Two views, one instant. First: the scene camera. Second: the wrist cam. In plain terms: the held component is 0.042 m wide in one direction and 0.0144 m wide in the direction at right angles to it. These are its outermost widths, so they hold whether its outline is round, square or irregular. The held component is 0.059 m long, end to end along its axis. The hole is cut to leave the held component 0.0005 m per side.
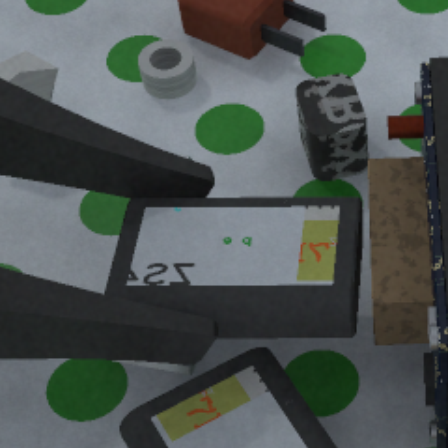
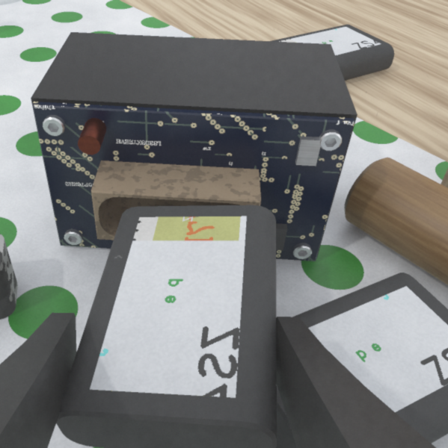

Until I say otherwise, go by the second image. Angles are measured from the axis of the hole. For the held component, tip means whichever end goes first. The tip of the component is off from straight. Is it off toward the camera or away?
toward
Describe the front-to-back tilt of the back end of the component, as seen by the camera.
Leaning away from the camera
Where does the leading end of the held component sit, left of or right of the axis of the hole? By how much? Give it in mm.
right, 6.2 mm
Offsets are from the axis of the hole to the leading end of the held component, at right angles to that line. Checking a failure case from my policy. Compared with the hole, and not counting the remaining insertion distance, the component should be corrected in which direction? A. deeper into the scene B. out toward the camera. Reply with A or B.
A
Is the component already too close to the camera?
Yes
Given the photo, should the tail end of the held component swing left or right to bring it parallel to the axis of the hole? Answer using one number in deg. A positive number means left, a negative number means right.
-3.6
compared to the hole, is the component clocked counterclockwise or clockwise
counterclockwise
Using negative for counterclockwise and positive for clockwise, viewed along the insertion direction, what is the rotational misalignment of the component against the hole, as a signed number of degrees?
-8.5°
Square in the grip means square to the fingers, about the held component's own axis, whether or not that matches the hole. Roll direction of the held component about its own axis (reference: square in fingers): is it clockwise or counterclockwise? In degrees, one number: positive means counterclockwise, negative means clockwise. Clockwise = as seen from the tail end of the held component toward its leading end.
8.7
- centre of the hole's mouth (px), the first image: (370, 250)
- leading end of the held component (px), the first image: (358, 265)
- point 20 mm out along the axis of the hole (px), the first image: (291, 253)
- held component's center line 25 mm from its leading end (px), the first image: (257, 265)
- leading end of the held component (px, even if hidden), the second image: (197, 224)
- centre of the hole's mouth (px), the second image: (175, 221)
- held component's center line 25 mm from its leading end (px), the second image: (185, 296)
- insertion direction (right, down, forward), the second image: [0.07, -0.67, 0.74]
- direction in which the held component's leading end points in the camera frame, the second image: [0.13, -0.68, 0.72]
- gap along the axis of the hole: 3.2 mm
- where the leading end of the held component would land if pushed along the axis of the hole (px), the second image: (197, 216)
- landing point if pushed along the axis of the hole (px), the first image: (371, 264)
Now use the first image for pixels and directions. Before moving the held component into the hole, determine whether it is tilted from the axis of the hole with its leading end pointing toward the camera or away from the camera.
toward
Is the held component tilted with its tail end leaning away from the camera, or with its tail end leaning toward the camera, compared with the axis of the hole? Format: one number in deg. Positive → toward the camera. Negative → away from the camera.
-3.3
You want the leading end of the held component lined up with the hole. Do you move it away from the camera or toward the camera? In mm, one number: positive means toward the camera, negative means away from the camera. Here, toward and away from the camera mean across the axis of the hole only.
-5.6
